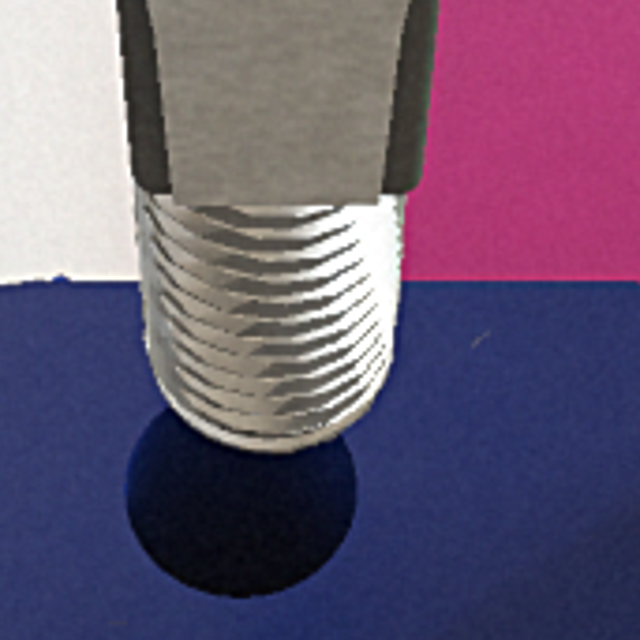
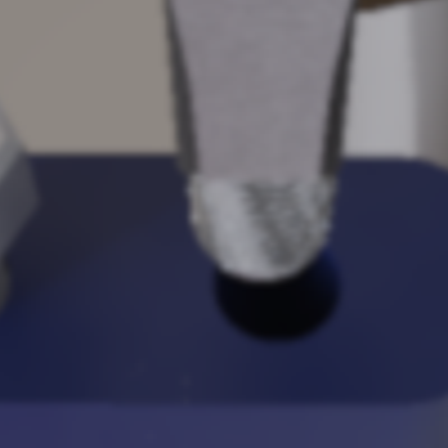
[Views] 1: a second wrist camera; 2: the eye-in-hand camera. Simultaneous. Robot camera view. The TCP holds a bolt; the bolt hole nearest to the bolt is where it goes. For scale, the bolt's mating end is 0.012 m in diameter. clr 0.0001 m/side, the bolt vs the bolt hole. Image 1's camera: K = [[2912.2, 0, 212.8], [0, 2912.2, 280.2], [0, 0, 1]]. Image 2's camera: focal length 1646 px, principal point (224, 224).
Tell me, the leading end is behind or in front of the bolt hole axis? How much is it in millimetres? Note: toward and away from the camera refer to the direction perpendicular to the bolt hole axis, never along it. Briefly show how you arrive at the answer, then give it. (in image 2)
Image 2: leading end at (262, 216), bolt hole at (277, 283)
Image 1: leading end at (269, 345), bolt hole at (240, 488)
Let g be the gap along the axis, d the offset away from image 2's camera, and s the offset to the right in image 2
s ≈ -1.5 mm
In image 2 it looks 5.6 mm out along the axis: 0.42 g + 0.91 d + 0.01 s = 5.6
In image 1 it looks 6.8 mm out along the axis: 0.38 g - 0.92 d + 0.04 s = 6.8
Solving: g = 15.6 mm, d = -1.0 mm
Answer: in front, 1.0 mm
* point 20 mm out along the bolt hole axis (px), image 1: (237, 322)
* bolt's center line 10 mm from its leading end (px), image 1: (269, 242)
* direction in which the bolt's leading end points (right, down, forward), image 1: [0.02, 0.48, 0.88]
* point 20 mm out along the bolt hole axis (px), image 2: (280, 183)
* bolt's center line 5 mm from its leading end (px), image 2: (262, 191)
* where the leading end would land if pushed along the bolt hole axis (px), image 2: (261, 291)
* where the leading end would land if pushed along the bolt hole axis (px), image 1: (269, 472)
